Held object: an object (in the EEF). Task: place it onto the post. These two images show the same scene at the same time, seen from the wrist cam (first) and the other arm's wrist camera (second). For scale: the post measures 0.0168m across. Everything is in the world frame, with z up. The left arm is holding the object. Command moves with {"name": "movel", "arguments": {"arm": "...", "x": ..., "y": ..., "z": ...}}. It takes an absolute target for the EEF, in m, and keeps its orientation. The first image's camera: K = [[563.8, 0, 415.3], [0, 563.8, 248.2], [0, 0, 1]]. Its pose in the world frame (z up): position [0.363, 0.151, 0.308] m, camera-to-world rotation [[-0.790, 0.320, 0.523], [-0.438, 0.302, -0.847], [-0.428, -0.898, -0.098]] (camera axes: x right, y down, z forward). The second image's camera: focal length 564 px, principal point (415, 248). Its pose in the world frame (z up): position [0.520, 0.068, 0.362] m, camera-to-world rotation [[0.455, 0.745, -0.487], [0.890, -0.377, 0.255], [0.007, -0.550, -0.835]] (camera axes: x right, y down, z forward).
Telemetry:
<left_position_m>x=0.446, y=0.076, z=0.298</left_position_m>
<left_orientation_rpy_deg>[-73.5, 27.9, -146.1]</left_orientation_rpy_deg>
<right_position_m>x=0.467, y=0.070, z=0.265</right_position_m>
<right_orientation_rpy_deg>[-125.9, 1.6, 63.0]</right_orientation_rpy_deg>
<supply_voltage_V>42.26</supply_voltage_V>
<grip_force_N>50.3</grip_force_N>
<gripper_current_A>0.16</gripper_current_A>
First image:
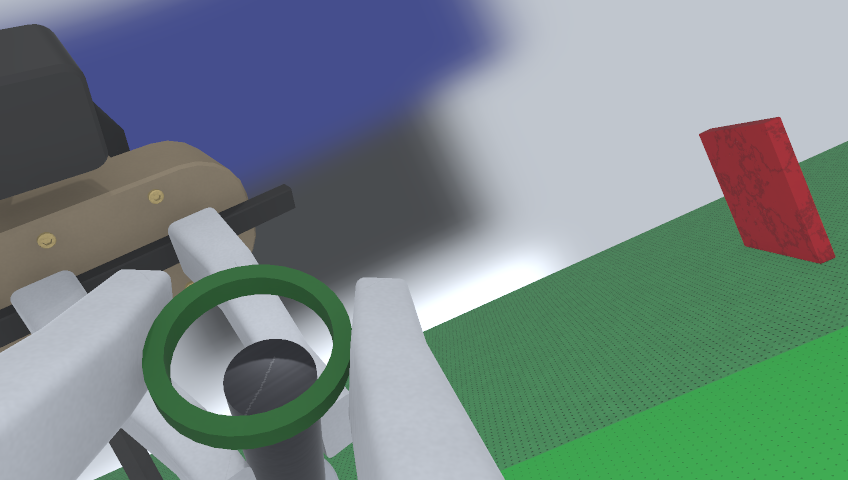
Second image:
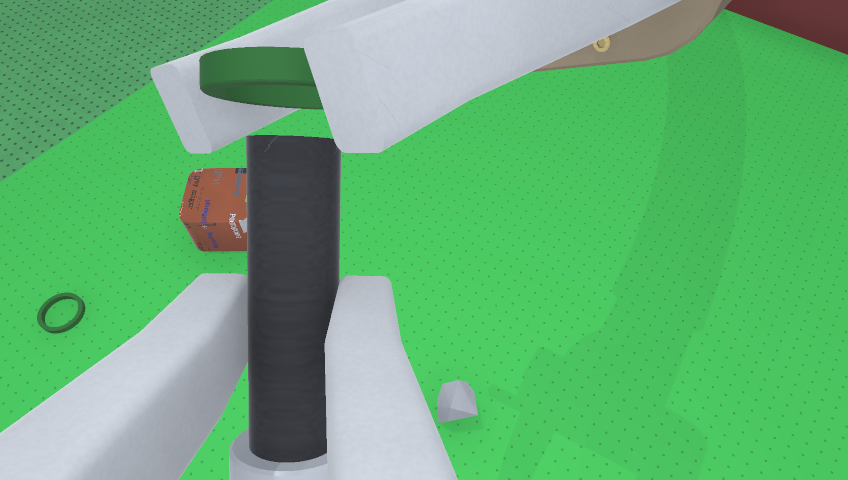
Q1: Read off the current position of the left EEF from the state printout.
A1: x=0.446, y=0.076, z=0.298
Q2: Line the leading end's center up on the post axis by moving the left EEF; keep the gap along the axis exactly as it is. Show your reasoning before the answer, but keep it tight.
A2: Now at x=0.446, y=0.076, z=0.298
Move by x=-0.001, y=-0.001, z=-0.001
x: 0.446 - 0.001 = 0.445
y: 0.076 - 0.001 = 0.075
z: 0.298 - 0.001 = 0.297
Answer: {"name": "movel", "arguments": {"arm": "left", "x": 0.445, "y": 0.075, "z": 0.297}}
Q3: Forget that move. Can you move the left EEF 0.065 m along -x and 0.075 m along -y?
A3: {"name": "movel", "arguments": {"arm": "left", "x": 0.381, "y": 0.001, "z": 0.298}}
